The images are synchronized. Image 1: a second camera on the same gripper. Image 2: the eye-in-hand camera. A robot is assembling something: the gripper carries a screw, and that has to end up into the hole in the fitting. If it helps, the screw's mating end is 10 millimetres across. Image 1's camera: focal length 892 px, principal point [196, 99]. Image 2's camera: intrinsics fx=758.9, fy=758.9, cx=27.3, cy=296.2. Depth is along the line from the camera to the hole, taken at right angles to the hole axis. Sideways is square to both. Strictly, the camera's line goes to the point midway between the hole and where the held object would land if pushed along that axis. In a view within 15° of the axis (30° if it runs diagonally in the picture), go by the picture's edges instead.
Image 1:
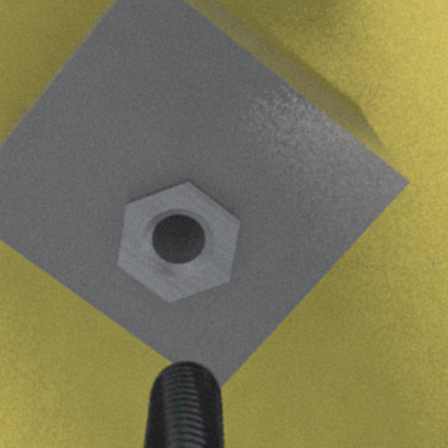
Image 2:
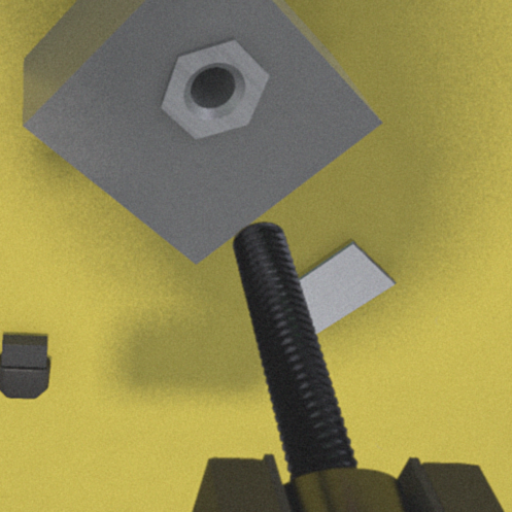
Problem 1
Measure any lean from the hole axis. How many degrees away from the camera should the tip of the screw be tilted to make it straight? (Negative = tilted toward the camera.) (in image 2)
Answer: 7°
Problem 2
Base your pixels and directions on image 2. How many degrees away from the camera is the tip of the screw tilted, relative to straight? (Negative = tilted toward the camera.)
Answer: -7°
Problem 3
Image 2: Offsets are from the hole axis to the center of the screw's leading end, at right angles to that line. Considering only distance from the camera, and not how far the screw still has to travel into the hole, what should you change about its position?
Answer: Move it closer to the camera
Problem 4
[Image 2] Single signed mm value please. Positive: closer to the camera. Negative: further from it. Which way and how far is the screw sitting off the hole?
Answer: -1.2
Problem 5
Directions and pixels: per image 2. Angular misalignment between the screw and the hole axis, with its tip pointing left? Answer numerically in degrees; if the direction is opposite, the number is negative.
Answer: -4
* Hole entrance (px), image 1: [178, 243]
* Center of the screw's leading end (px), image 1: [185, 393]
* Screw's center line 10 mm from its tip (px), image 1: [184, 427]
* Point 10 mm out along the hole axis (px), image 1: [177, 264]
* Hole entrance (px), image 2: [214, 91]
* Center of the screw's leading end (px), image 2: [258, 239]
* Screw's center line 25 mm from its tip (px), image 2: [287, 345]
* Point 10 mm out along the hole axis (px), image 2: [222, 111]
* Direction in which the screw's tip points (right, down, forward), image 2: [0.00, -0.76, 0.65]
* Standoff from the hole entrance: 56.6 mm
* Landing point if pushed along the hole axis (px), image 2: [204, 101]
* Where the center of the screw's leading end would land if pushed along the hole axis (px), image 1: [187, 231]
